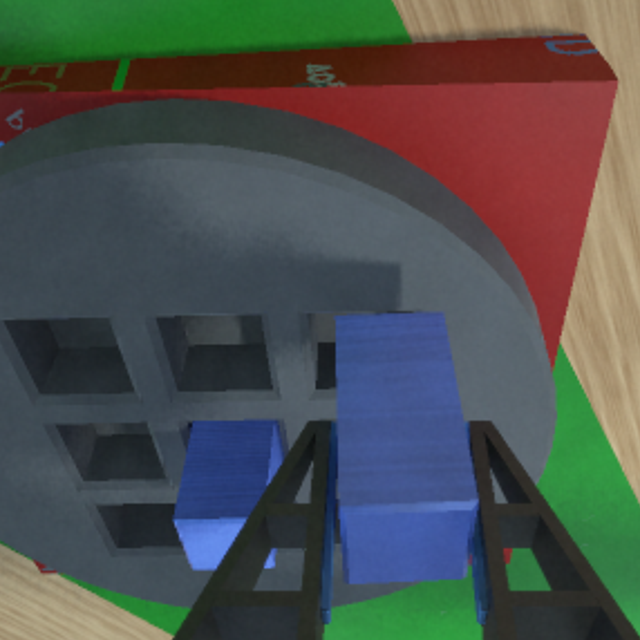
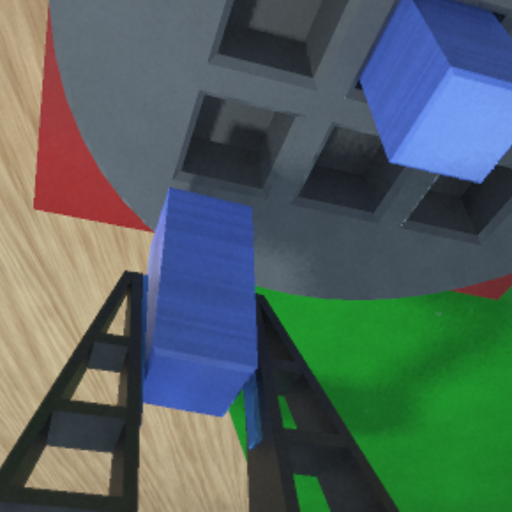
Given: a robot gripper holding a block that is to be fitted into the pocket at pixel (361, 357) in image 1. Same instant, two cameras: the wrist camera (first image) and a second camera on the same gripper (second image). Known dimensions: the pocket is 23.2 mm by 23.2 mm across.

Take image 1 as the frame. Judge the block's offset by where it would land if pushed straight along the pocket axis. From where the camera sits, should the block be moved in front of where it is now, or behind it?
behind
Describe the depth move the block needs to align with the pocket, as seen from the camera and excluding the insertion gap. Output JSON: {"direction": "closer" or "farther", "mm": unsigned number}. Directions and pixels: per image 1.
{"direction": "farther", "mm": 14}
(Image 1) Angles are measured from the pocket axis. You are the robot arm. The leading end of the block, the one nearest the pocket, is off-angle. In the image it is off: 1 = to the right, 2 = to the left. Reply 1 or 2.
2
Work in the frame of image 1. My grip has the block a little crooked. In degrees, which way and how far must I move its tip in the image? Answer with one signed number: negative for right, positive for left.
-1.9°
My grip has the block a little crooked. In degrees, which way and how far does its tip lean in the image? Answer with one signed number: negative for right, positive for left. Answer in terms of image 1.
1.9°
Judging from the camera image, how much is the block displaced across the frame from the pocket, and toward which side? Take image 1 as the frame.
6 mm toward the right
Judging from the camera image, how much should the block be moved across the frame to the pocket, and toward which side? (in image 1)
6 mm toward the left
